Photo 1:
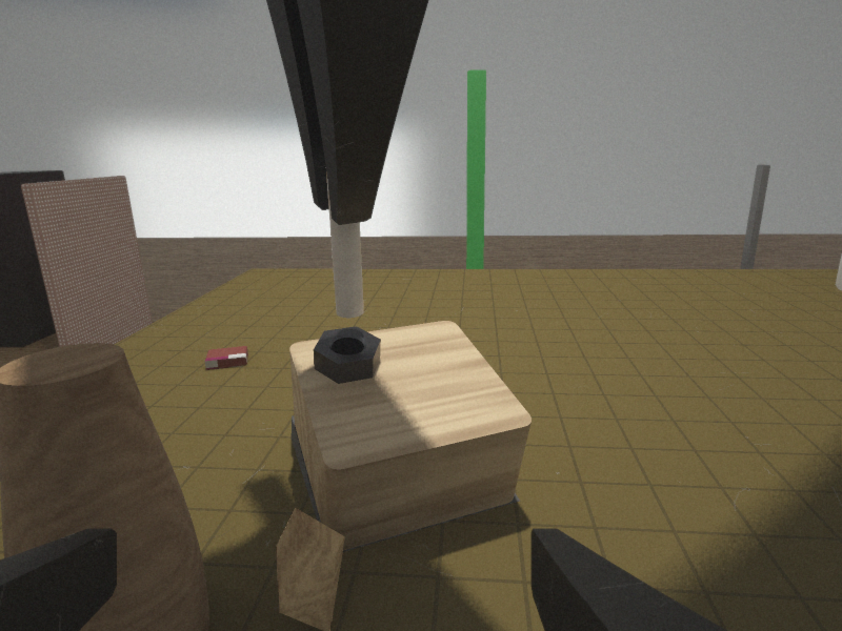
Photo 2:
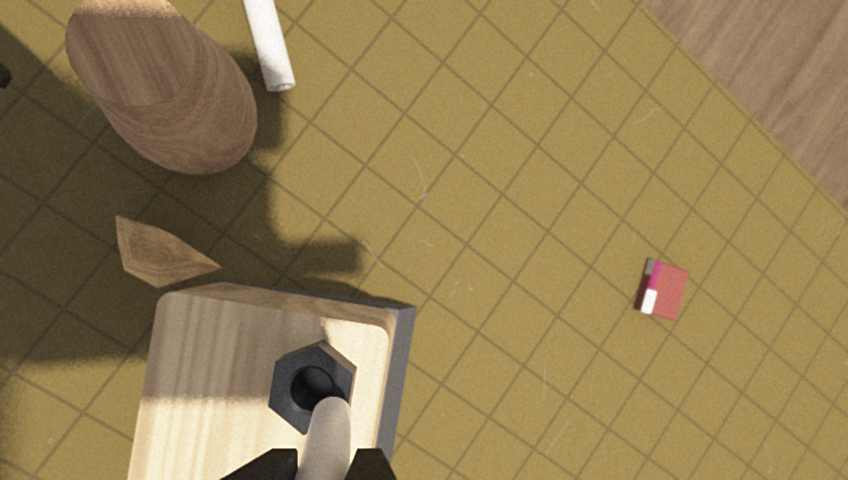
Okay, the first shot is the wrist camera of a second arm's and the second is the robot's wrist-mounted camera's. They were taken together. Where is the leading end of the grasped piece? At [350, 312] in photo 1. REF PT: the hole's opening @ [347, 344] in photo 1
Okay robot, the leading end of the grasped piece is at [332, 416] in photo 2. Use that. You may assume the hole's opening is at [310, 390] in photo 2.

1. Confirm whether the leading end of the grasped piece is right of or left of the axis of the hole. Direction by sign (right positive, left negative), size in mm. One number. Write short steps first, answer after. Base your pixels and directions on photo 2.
Tip at [332, 416], hole at [310, 390]
Gap along the axis ≈ 7.7 mm
Pushed straight in, it lands at [337, 406]
Its miss has a component of 27.2 px right
Scale that way ≈ 4.02 px/mm
Offset = 27.2 / 4.02 = 6.8 mm
=> +6.8

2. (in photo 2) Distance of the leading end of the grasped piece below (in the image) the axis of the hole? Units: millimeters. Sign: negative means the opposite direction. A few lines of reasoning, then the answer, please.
Tip at [332, 416], hole at [310, 390]
Gap along the axis ≈ 7.7 mm
Pushed straight in, it lands at [337, 406]
Its miss has a component of 15.5 px down in the image
Scale that way ≈ 4.02 px/mm
Offset = 15.5 / 4.02 = 3.9 mm
=> +3.9

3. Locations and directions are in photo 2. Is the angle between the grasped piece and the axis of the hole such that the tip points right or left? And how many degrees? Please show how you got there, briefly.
Tip at [332, 416]
30 mm back along its center line: [323, 472]
If it were straight, that would be at [302, 474]
The difference has a component of 20.4 px right
At about 5.66 px/mm, that's 20.4 / 5.66 = 3.6 mm
Its tail end leans asin(3.6 / 30) = 7° that way, so its tip points left
=> 7 degrees left
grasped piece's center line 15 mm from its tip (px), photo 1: [347, 269]
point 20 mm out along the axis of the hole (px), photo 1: [347, 290]
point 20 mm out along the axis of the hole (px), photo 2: [290, 418]
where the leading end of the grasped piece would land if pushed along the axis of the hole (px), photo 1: [350, 331]

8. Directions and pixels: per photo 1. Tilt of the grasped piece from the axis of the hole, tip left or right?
right

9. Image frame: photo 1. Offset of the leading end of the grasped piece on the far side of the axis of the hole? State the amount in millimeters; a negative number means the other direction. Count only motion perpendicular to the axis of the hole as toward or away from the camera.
+7.8

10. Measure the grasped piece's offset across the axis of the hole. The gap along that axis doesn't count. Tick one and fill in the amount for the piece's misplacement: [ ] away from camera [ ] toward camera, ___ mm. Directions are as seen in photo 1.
Away from camera, 7.8 mm
